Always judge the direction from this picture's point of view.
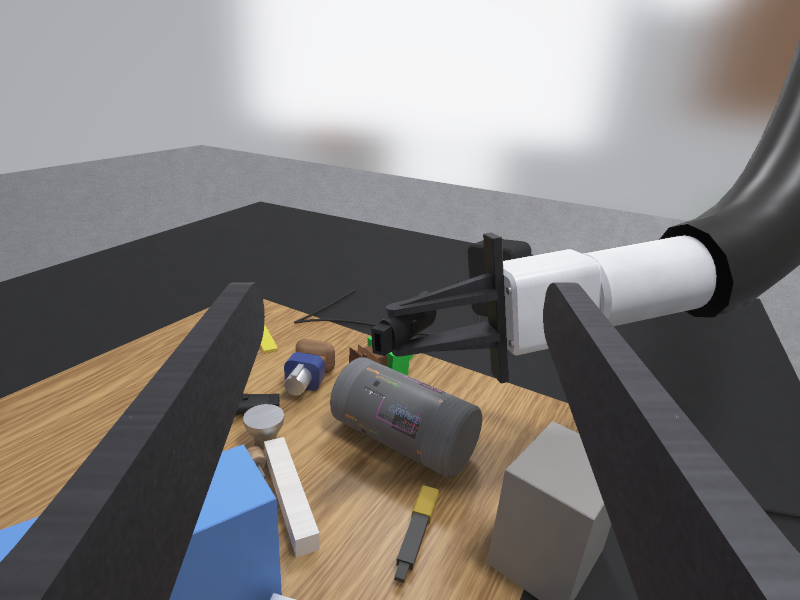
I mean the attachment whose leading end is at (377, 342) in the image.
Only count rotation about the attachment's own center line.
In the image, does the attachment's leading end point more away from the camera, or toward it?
toward
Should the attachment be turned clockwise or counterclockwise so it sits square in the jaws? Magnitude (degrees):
4° counterclockwise
